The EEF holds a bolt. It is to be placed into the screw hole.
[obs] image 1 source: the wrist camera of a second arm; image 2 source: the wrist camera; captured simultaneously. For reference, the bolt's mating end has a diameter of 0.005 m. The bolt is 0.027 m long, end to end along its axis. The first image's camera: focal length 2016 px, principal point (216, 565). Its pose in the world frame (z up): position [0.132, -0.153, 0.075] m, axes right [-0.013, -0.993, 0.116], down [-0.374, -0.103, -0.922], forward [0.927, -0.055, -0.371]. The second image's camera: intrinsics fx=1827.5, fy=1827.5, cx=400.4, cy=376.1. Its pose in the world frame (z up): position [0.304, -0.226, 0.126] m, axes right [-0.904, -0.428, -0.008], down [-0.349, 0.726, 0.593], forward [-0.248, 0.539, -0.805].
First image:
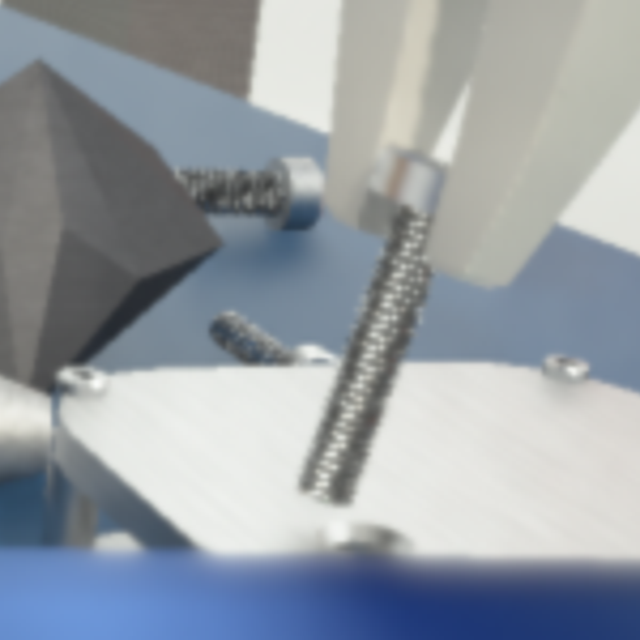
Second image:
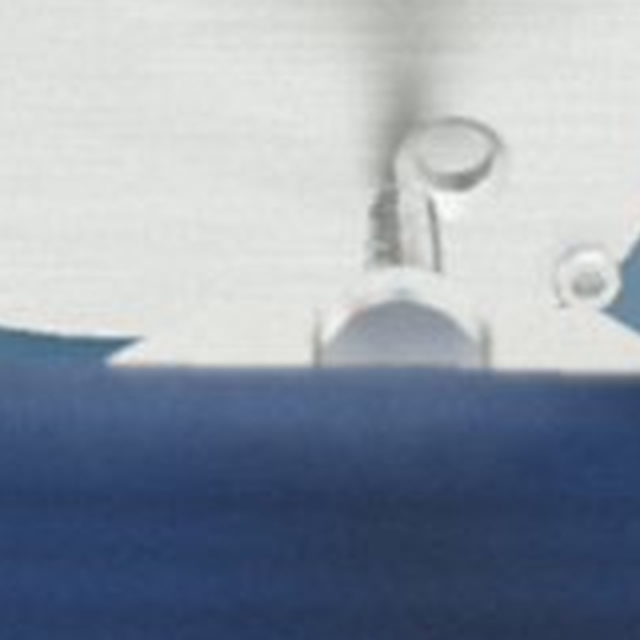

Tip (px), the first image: (322, 497)
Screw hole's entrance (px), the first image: (366, 539)
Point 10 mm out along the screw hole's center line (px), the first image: (385, 416)
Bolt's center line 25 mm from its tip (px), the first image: (436, 185)
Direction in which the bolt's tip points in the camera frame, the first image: [-0.32, 0.91, 0.26]
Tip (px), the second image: (403, 218)
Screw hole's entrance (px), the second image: (454, 167)
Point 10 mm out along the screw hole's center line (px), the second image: (456, 249)
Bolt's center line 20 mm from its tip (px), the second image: (402, 328)
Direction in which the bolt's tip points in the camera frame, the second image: [0.01, -0.39, 0.92]
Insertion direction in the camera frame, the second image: [0.01, -0.59, 0.81]
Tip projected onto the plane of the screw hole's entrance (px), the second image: (404, 199)
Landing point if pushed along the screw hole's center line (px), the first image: (318, 526)

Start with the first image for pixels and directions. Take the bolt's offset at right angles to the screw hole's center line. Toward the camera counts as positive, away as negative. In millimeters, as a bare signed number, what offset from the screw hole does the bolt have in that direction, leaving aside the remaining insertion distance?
-1

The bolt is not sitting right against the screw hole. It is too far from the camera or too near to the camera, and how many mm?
Too far from the camera, by 1 mm.

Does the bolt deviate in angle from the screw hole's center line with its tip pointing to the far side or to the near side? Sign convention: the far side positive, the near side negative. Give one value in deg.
-7

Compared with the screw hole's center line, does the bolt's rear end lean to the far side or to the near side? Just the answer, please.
Far side

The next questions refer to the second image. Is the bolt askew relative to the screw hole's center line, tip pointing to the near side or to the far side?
Far side

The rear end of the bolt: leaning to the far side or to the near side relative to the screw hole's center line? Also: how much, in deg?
Near side, 14°
